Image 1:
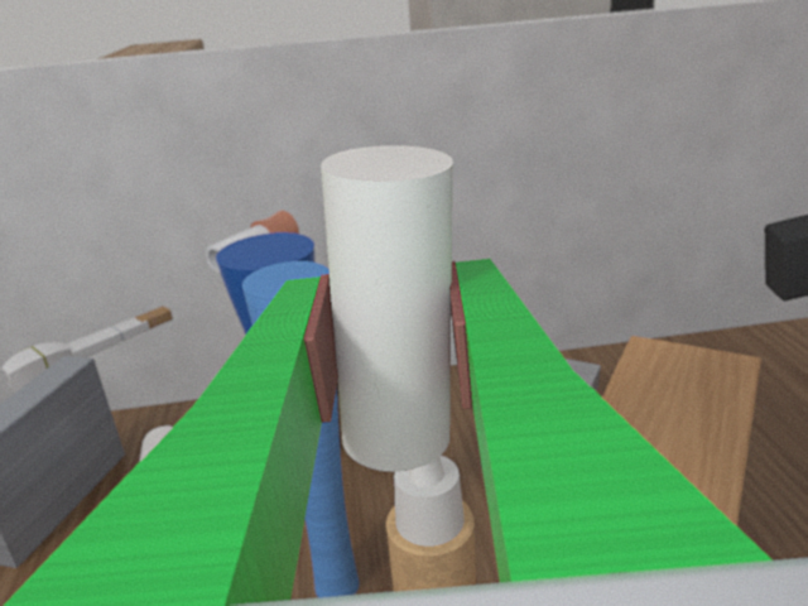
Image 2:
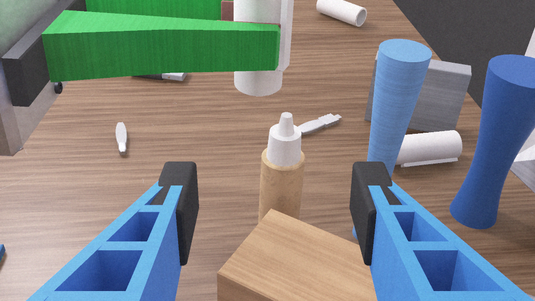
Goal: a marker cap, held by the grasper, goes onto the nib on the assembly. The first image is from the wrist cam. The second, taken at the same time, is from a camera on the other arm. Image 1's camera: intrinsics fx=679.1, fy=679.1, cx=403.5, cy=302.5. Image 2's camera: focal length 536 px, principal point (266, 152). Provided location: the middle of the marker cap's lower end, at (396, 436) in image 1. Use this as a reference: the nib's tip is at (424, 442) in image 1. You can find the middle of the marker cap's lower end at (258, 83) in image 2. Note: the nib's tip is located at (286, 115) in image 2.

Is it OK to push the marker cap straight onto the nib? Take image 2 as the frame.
No. Tilt the marker cap's back end 2.9° away from the camera, pivoting on its bottom. Shift the marker cap 13.0 mm right and 4.6 mm toward the camera. Then push it straight on.
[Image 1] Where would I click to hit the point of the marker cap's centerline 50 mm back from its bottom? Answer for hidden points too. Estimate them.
(387, 179)
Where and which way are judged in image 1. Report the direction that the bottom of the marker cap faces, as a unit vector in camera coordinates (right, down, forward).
[0.02, 0.89, 0.45]
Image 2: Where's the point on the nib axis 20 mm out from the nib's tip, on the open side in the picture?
(290, 73)
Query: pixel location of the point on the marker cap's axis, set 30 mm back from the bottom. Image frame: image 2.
(260, 17)
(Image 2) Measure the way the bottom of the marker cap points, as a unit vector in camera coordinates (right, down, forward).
[-0.03, 0.77, 0.64]
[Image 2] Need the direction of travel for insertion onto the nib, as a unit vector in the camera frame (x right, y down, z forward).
[-0.04, 0.80, 0.60]
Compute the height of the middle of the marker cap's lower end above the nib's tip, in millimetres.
12.0 mm
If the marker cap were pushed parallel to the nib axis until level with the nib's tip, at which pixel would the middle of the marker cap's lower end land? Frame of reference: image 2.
(257, 107)
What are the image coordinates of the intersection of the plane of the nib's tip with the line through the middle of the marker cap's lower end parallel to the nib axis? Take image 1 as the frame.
(400, 485)
